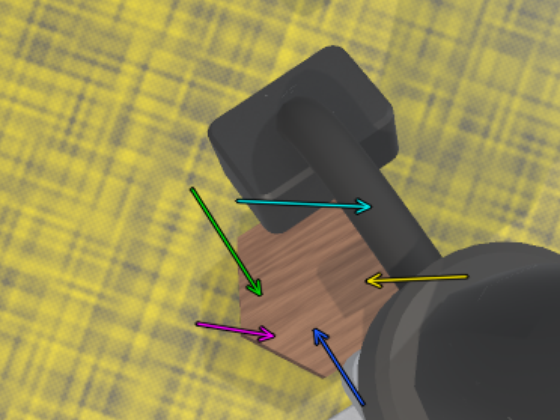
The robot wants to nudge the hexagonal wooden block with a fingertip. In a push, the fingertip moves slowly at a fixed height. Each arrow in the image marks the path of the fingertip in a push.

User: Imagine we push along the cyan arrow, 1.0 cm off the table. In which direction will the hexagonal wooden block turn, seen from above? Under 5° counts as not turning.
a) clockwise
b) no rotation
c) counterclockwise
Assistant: a

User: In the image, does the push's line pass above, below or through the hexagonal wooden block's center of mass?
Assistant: Above it

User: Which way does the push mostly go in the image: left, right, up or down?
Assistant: right

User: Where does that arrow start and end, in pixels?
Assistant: From [237, 200] to [369, 206]
